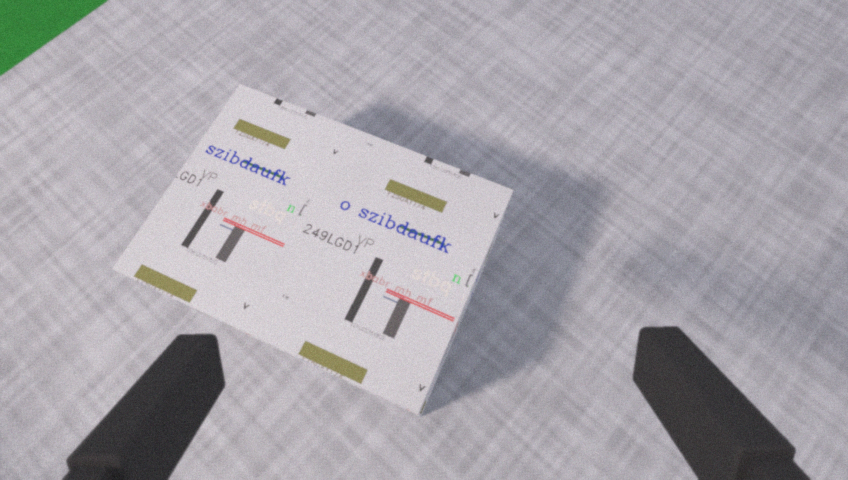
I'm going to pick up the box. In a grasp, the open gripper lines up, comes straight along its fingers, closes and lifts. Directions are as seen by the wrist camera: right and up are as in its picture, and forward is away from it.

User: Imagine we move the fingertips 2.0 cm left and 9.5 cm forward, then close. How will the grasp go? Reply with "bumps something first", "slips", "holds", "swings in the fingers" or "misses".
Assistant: bumps something first

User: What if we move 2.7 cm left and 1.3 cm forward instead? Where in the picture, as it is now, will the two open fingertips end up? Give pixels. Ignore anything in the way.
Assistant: (129, 345) and (495, 339)

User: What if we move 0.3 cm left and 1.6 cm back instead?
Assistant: (166, 383) and (656, 375)

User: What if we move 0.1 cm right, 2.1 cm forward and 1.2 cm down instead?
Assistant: (259, 386) and (600, 380)

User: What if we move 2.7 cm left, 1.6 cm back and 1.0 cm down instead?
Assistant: (32, 441) and (518, 434)

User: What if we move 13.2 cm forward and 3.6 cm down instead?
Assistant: (335, 369) and (516, 366)

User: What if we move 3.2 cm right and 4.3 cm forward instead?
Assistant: (392, 325) and (683, 320)
